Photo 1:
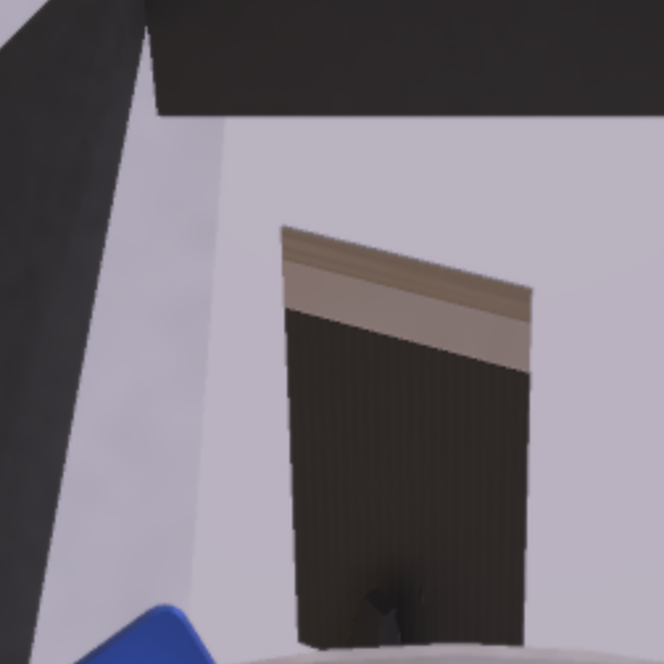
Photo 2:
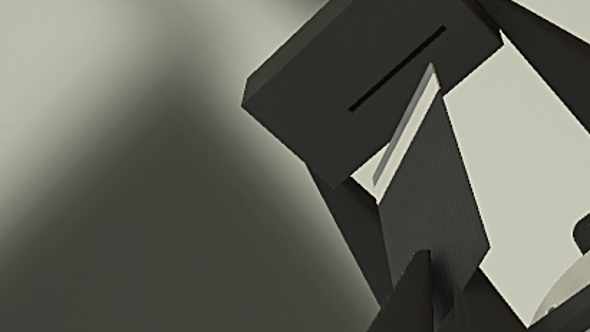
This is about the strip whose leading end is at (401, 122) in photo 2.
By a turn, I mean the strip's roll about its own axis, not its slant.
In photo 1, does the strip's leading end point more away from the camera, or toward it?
Toward

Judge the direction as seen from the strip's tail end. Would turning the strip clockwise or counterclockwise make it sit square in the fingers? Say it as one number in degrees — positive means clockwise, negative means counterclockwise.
-29
